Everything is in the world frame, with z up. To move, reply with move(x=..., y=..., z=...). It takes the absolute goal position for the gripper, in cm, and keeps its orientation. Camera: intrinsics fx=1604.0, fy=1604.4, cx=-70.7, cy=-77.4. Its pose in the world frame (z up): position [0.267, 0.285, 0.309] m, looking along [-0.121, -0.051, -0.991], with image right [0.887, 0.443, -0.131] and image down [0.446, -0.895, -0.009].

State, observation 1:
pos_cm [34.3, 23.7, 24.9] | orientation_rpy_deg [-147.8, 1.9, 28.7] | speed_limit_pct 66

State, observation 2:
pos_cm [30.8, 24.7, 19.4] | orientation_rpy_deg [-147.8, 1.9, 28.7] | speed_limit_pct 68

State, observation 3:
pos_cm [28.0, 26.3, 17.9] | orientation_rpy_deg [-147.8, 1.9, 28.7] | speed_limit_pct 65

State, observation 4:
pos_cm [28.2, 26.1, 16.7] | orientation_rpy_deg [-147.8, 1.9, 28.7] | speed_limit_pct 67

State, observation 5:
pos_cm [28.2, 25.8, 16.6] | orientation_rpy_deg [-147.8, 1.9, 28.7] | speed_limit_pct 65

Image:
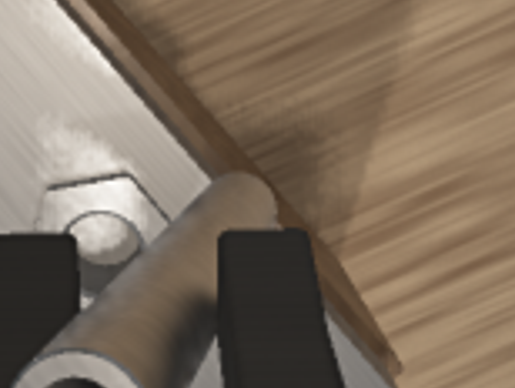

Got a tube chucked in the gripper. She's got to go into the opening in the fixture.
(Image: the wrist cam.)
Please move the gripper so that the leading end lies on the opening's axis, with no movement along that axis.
move(x=26.9, y=24.3, z=16.6)
